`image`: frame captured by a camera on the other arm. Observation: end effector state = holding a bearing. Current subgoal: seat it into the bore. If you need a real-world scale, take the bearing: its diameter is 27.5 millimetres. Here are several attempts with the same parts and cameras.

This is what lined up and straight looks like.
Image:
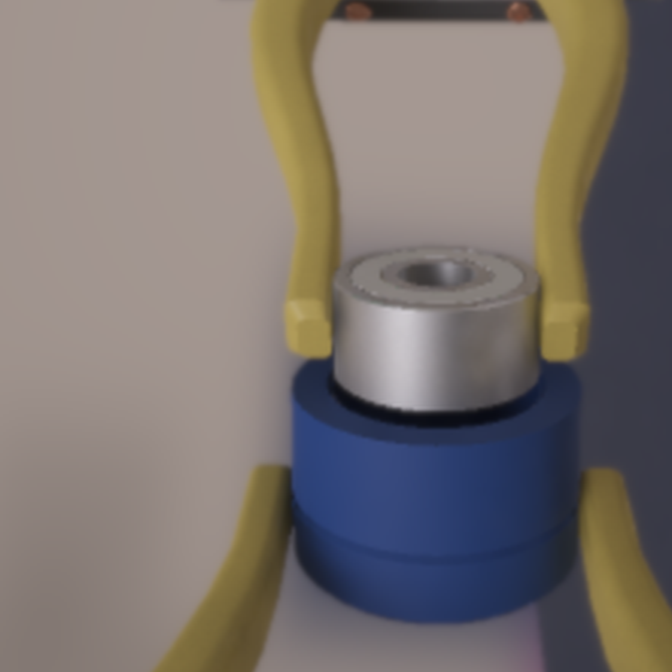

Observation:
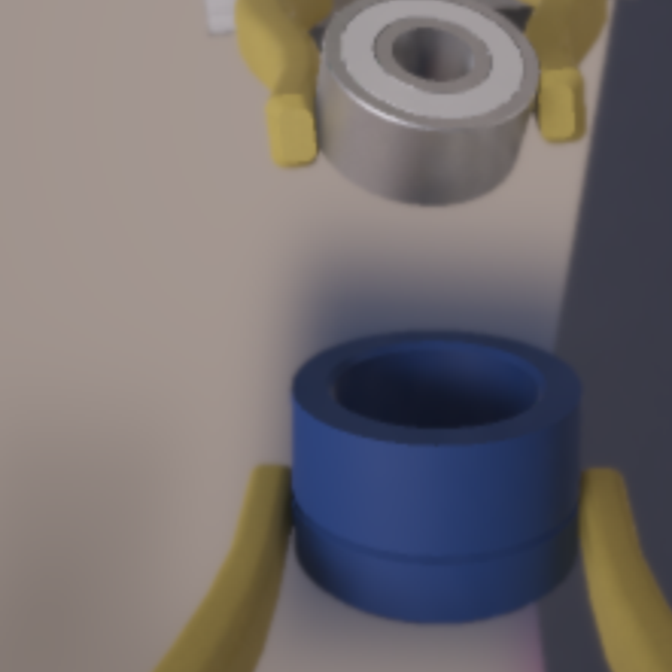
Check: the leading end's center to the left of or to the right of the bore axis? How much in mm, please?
left, 3 mm
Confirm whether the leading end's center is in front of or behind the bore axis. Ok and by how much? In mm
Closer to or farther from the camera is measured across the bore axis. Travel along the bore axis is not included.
behind, 2 mm
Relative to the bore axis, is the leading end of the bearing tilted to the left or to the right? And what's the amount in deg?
left, 9 deg
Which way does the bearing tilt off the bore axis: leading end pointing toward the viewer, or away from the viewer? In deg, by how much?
away, 32 deg

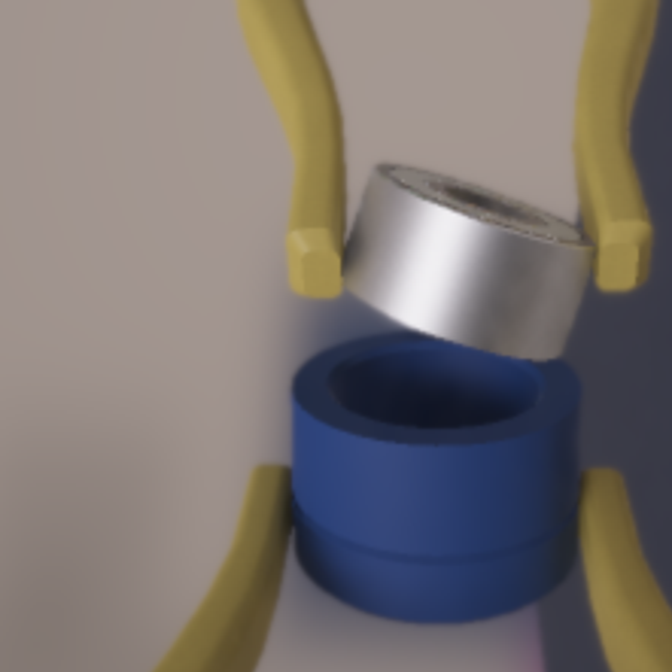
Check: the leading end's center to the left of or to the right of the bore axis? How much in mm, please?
right, 2 mm
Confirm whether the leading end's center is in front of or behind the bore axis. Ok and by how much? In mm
in front, 20 mm
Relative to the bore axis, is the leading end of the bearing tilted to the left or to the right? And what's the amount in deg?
left, 18 deg
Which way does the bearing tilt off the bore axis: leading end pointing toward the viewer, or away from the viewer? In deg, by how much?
toward, 6 deg

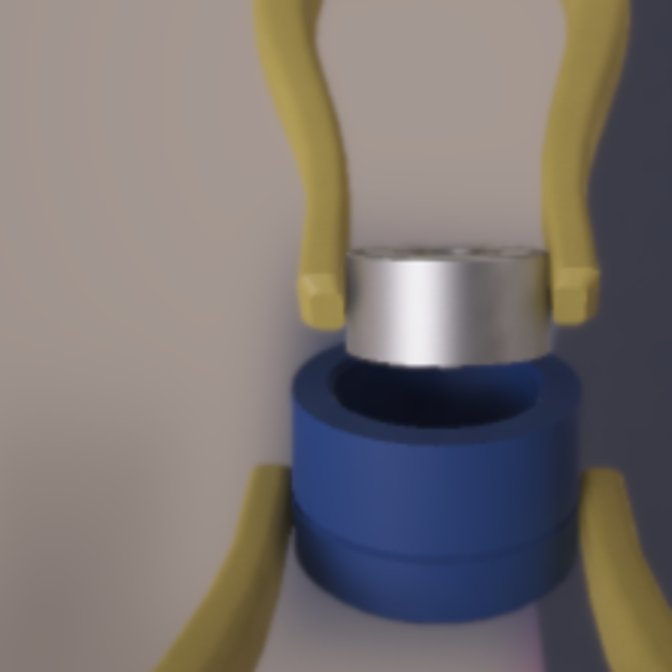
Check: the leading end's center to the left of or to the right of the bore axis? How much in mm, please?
right, 2 mm
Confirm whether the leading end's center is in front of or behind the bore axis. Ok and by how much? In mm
behind, 2 mm
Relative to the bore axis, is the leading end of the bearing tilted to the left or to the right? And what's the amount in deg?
right, 1 deg
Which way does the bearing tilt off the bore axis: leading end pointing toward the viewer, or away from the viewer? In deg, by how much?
toward, 12 deg

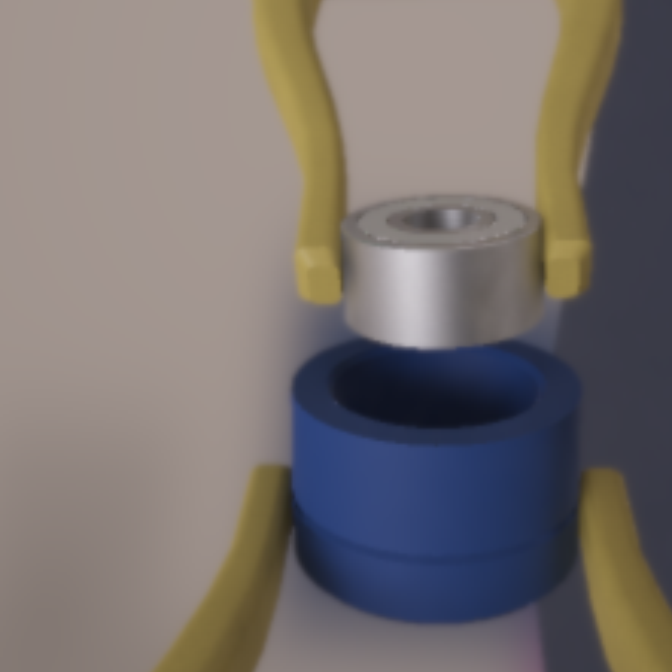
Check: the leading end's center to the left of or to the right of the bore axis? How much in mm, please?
right, 1 mm
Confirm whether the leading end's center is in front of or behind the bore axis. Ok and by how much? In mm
behind, 6 mm
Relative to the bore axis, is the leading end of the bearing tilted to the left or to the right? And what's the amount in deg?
right, 2 deg
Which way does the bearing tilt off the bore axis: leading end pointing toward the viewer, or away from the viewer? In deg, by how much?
0 deg

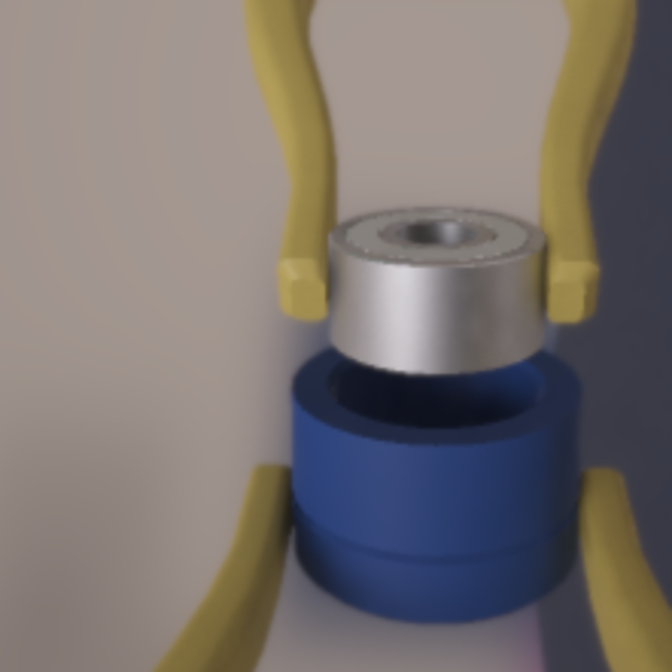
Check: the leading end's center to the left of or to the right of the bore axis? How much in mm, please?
0 mm
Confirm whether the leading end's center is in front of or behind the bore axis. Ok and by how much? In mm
in front, 6 mm
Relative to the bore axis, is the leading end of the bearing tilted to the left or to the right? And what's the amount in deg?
0 deg
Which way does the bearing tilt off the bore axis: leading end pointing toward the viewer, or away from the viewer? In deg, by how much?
0 deg

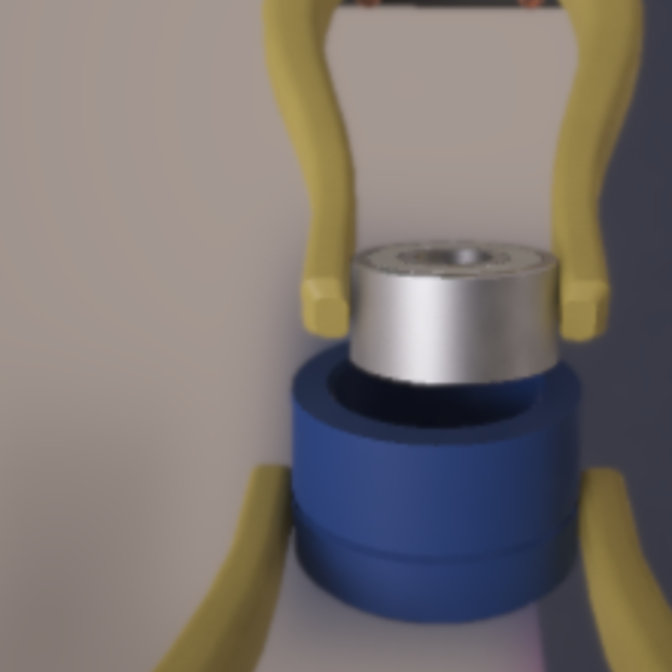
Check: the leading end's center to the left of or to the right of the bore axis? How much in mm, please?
right, 2 mm
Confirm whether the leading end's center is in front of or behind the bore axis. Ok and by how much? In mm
in front, 1 mm
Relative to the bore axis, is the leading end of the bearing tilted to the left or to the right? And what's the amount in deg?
right, 1 deg
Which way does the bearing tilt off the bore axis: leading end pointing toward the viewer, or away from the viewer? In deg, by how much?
toward, 7 deg

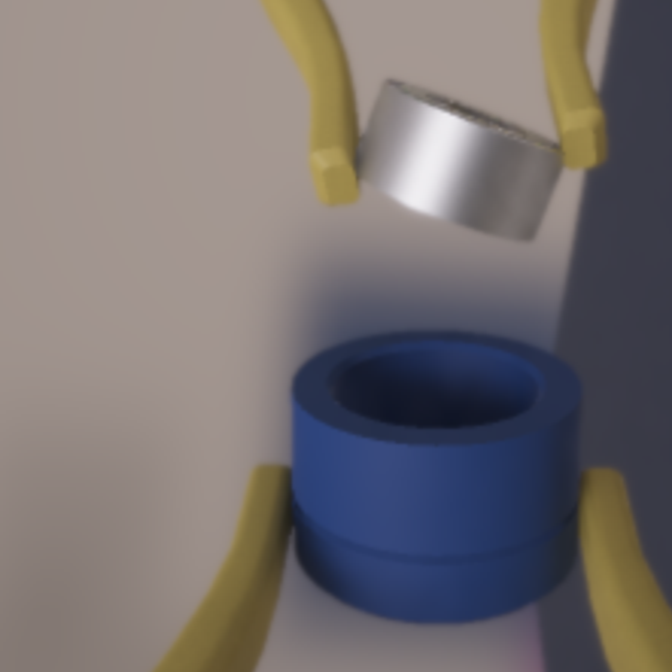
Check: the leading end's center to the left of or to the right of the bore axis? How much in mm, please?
right, 1 mm
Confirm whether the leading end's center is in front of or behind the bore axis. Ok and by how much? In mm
behind, 9 mm
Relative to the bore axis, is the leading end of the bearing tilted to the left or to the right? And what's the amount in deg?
left, 21 deg
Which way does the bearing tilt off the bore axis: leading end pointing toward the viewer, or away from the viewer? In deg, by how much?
toward, 5 deg
